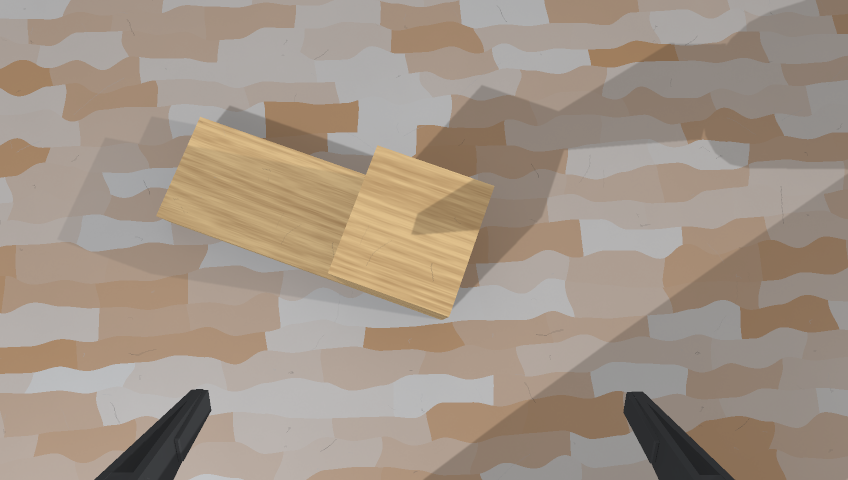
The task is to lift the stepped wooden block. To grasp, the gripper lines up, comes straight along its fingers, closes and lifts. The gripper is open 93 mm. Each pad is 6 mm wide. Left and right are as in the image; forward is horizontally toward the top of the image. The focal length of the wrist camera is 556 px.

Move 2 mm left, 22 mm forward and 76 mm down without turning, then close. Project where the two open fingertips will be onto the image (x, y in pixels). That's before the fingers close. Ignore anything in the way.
(286, 311) and (540, 313)

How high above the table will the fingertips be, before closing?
56 mm

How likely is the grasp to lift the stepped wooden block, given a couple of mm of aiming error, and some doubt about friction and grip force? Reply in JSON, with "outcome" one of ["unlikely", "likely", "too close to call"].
{"outcome": "unlikely"}

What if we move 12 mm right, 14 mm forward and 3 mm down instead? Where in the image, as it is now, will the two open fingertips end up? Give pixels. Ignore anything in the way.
(271, 337) and (669, 339)

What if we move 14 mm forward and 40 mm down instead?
(262, 333) and (572, 335)

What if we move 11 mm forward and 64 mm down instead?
(282, 341) and (553, 343)

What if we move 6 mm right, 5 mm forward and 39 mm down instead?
(281, 364) and (595, 366)

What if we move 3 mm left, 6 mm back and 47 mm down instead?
(256, 400) and (560, 401)

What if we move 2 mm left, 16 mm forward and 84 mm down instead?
(288, 328) and (534, 330)
